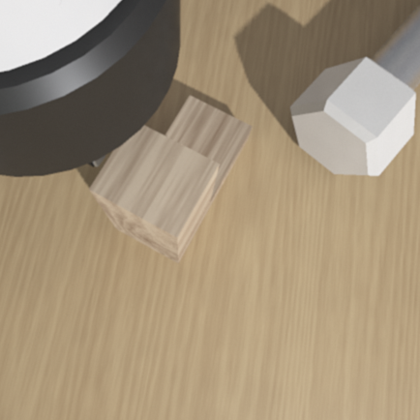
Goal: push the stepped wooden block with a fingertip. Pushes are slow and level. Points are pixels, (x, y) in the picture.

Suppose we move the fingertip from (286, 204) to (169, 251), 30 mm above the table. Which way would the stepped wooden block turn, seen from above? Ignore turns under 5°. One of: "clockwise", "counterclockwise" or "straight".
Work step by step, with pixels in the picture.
In the picture, it goes mostly left.
The center of mass is at (170, 188). Projected to the push's height, it's at (169, 184).
The push's line passes below the center of mass.
Pushing left, below the center of mass, turns it clockwise.
Answer: clockwise
